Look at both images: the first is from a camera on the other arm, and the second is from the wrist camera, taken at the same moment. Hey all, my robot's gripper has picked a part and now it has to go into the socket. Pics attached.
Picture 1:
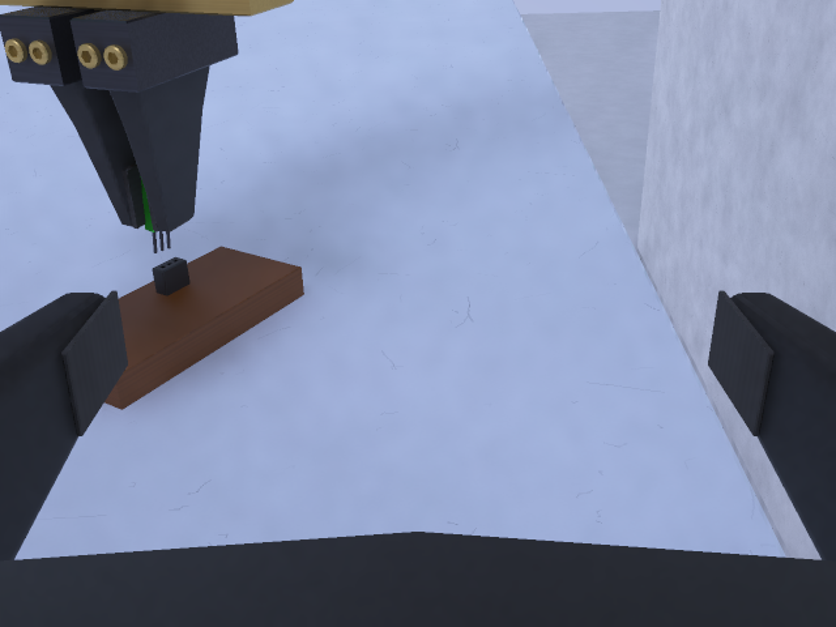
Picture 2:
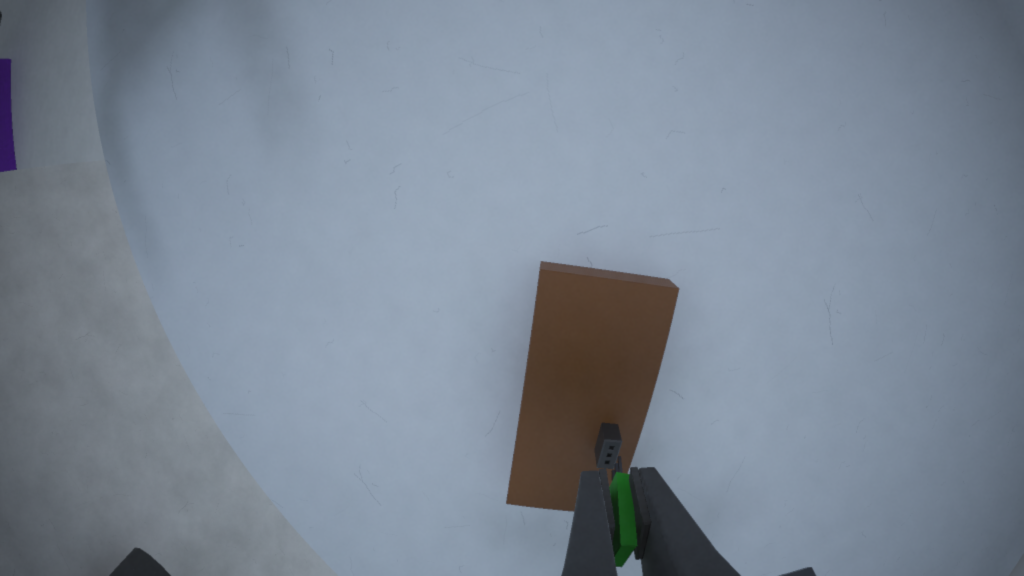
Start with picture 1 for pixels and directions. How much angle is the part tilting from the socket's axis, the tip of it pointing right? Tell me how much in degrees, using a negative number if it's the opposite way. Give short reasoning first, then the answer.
Tip at (162, 250)
10 mm back along its center line: (160, 219)
If it were straight, that would be at (156, 220)
The difference has a component of 3.2 px right
At about 3.46 px/mm, that's 3.2 / 3.46 = 0.9 mm
Its rear end leans asin(0.9 / 10) = 5° that way, so its tip points left
Answer: -5

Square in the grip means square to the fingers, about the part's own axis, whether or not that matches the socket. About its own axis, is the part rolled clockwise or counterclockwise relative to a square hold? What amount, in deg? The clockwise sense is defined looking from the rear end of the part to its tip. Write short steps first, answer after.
Across its tip, its midline runs from (154, 253) to (170, 248)
Square in the fingers, that would run from (156, 253) to (168, 247)
So it's rolled about 14° clockwise
Answer: 14 degrees clockwise

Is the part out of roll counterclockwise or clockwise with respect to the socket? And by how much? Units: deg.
4 degrees clockwise
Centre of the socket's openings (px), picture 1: (169, 263)
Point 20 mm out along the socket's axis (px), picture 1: (158, 202)
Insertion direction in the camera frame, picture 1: [0.03, 0.88, 0.47]
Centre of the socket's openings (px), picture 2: (609, 455)
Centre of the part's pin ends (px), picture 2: (616, 464)
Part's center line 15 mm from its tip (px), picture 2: (619, 507)
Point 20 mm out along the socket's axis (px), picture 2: (618, 508)
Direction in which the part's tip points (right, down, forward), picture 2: [0.15, -0.32, 0.93]
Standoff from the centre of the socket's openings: 4.5 mm
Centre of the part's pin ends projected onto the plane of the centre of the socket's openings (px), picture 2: (614, 453)
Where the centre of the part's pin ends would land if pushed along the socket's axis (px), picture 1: (164, 263)
